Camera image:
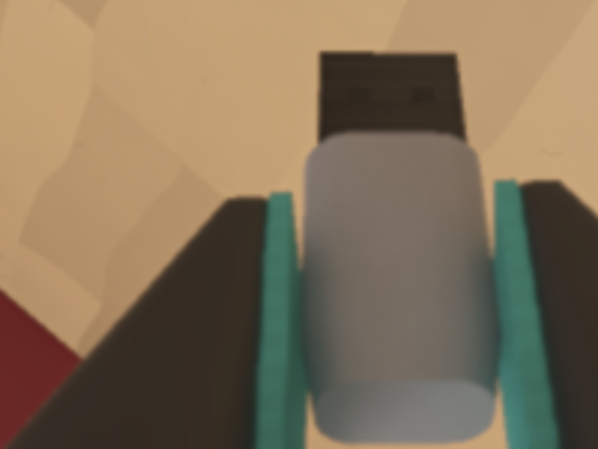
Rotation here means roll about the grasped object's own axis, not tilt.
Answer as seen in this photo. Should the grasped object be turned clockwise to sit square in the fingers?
no
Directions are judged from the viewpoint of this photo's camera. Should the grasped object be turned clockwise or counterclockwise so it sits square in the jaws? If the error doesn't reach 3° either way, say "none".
counterclockwise
